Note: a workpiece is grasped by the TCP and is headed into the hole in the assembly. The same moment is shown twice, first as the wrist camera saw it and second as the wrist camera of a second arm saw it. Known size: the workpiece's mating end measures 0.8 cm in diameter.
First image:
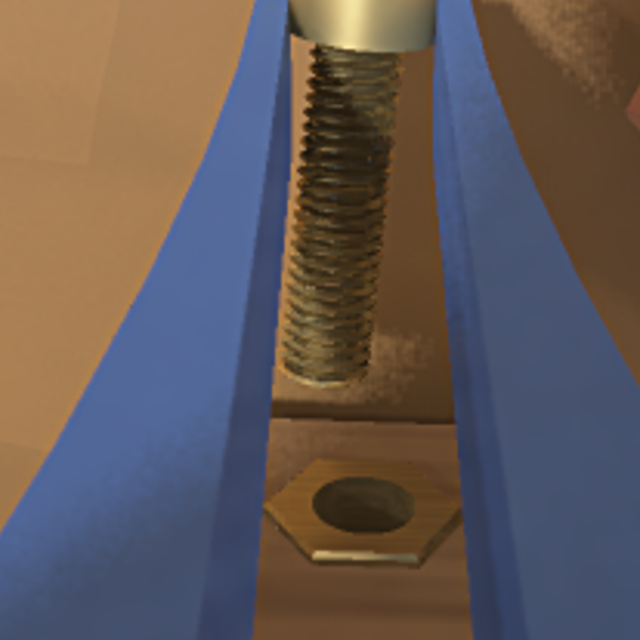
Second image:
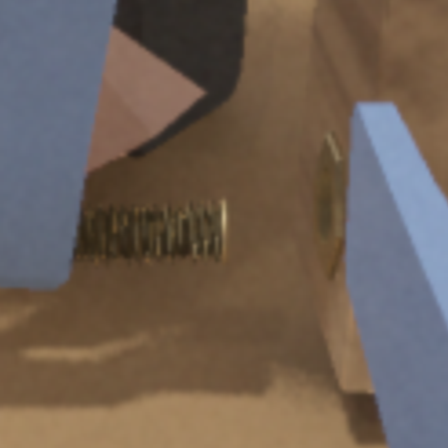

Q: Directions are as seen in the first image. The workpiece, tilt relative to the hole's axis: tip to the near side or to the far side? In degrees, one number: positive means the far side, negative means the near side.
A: -4.3
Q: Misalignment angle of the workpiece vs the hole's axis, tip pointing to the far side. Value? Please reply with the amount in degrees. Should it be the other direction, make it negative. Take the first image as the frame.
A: -4.3
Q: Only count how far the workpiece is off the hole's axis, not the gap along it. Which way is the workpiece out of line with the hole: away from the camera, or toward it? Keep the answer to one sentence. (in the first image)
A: It is out of line away from the camera.
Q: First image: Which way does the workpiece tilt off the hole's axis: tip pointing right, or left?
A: left
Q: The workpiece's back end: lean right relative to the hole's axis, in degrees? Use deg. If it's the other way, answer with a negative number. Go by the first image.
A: 3.0
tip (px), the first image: (323, 370)
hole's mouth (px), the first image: (364, 504)
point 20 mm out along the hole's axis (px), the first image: (376, 298)
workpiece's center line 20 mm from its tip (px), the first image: (346, 150)
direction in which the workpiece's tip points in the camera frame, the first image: [-0.10, 0.97, 0.24]
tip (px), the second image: (226, 231)
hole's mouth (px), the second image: (325, 204)
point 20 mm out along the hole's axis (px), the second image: (156, 200)
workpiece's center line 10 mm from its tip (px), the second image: (140, 233)
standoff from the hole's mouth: 1.20 cm
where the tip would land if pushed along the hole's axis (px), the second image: (329, 234)
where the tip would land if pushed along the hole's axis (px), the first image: (317, 491)
